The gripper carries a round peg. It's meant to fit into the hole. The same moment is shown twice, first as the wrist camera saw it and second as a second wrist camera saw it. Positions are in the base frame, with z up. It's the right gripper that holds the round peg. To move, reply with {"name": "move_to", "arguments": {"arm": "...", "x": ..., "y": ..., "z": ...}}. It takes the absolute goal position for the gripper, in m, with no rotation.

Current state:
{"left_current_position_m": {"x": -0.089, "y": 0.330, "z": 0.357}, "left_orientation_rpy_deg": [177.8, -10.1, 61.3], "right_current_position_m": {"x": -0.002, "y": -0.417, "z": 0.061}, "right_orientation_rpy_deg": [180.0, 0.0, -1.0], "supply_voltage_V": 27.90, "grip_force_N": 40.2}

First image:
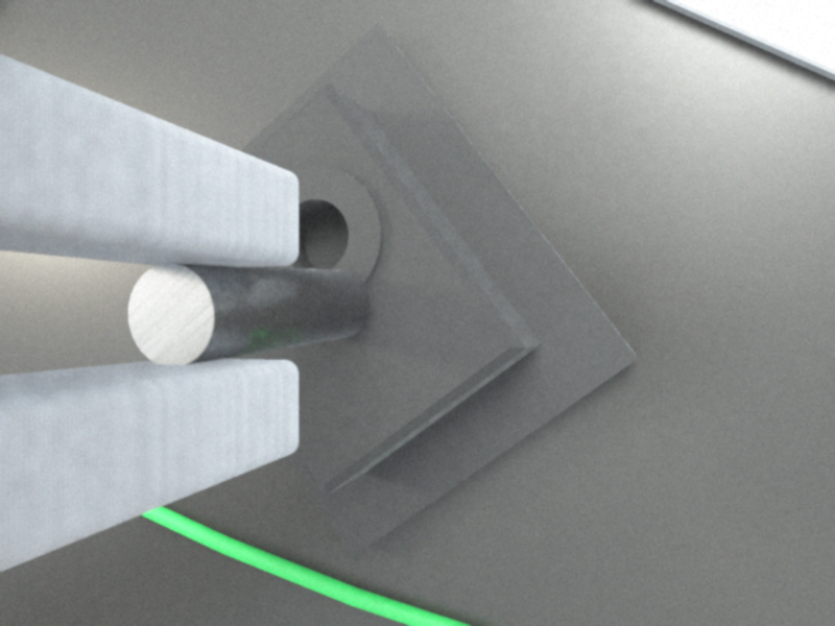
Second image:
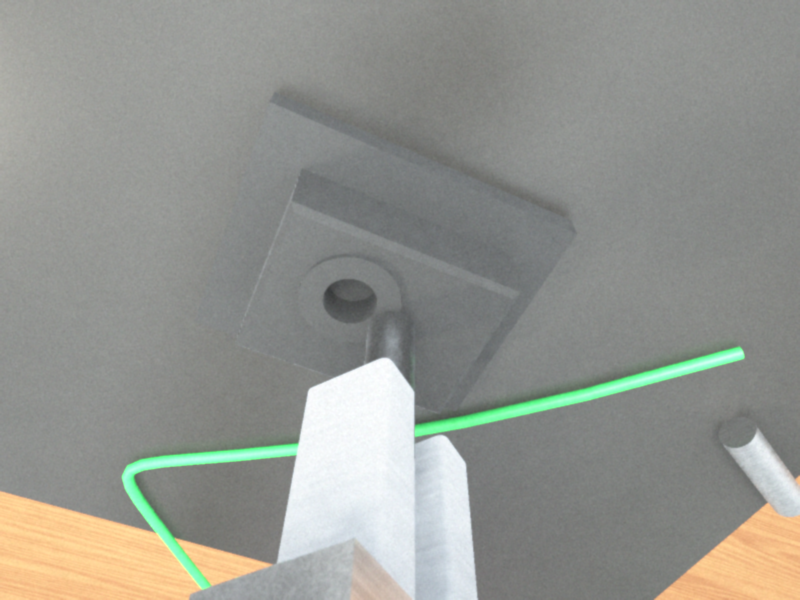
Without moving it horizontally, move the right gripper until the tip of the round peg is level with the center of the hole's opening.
{"name": "move_to", "arguments": {"arm": "right", "x": -0.002, "y": -0.417, "z": 0.061}}
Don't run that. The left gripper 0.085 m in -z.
{"name": "move_to", "arguments": {"arm": "left", "x": -0.089, "y": 0.330, "z": 0.272}}
